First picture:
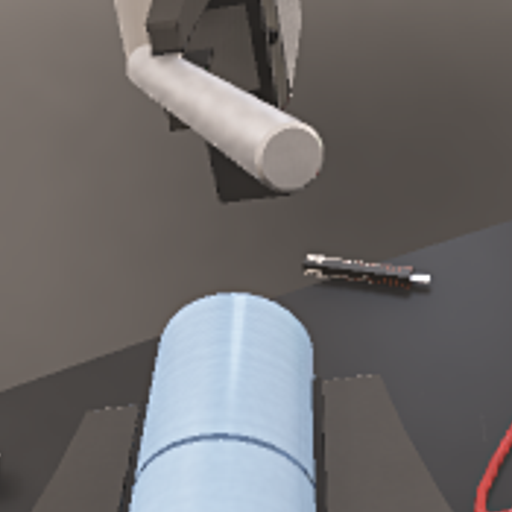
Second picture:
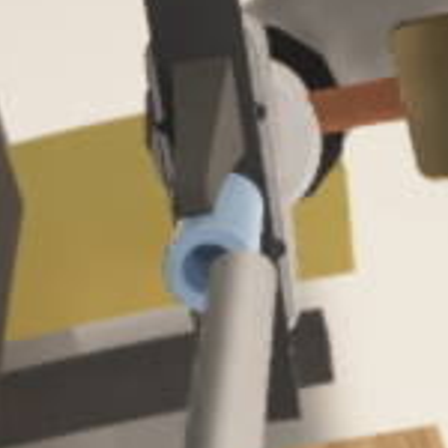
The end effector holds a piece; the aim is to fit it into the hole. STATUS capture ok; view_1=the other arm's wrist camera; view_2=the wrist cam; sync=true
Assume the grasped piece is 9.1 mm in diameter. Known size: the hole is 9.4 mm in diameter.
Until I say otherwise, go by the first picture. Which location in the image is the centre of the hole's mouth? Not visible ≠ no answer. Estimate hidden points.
(236, 356)

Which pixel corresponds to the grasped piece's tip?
(291, 158)

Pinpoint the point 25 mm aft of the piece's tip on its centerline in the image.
(231, 119)

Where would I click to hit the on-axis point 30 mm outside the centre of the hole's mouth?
(248, 216)

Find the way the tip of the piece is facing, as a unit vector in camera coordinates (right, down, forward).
[0.45, 0.41, -0.79]

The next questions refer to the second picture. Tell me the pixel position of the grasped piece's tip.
(243, 272)

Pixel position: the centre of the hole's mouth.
(209, 269)

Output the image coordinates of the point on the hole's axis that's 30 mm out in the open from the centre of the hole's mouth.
(194, 330)

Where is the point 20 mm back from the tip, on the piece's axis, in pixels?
(230, 376)

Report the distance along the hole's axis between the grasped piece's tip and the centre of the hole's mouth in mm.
28.6 mm

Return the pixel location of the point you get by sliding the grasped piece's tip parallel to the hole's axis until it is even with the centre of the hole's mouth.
(250, 224)

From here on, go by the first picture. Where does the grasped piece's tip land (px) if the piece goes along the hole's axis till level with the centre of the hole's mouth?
(289, 282)

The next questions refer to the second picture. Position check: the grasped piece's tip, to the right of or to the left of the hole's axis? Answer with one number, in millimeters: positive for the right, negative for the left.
+5.1

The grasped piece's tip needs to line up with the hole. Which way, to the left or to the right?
left

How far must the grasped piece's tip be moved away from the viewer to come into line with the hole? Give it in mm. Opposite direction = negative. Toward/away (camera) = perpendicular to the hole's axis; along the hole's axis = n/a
+9.1

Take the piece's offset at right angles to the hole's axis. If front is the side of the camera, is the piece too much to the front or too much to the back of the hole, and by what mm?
Too much to the front, 9.1 mm.

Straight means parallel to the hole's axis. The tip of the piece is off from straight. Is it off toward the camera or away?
toward

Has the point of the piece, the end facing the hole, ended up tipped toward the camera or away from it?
Toward the camera

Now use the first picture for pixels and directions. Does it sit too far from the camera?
No.

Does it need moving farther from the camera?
Yes.
